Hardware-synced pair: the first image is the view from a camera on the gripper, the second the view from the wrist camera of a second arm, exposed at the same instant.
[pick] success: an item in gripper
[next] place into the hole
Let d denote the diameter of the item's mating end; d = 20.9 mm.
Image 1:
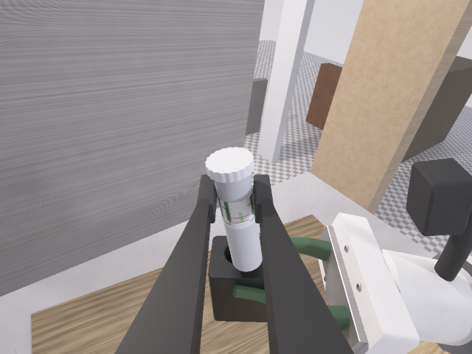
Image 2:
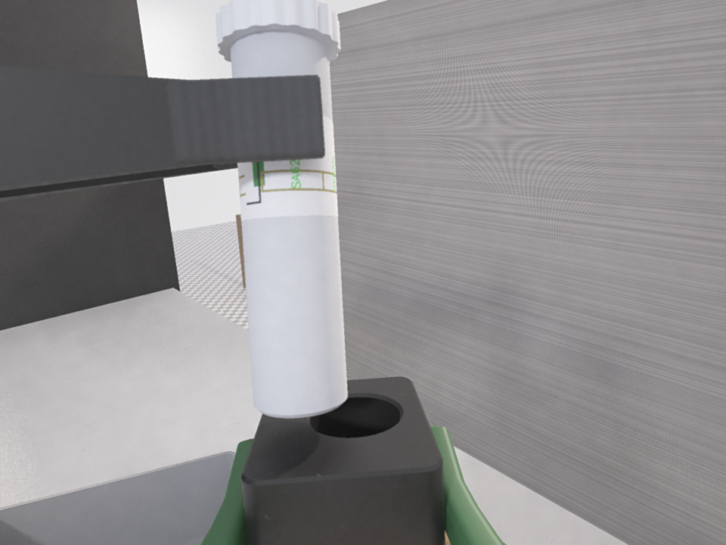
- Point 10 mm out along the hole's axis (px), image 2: [352, 373]
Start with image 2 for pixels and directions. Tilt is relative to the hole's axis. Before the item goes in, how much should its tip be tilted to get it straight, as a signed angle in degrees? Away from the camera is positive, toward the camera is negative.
+7°
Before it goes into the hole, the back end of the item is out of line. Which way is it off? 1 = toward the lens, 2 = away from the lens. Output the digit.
2
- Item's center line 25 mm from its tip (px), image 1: [242, 234]
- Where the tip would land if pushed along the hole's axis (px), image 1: [247, 265]
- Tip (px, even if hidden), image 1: [247, 259]
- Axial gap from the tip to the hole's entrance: 6 mm
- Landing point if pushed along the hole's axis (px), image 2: [303, 428]
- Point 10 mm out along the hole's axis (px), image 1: [239, 243]
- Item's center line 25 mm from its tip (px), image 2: [294, 292]
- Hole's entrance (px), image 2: [354, 413]
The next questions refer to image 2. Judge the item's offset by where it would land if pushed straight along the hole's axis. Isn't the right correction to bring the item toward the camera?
No
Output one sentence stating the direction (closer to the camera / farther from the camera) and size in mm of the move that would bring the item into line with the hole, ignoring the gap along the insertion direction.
Move it 5 mm farther from the camera.
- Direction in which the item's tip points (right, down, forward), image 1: [0.14, 0.81, 0.57]
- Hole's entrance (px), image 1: [239, 252]
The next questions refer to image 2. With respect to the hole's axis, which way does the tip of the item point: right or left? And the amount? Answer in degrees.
1° left
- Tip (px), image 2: [301, 403]
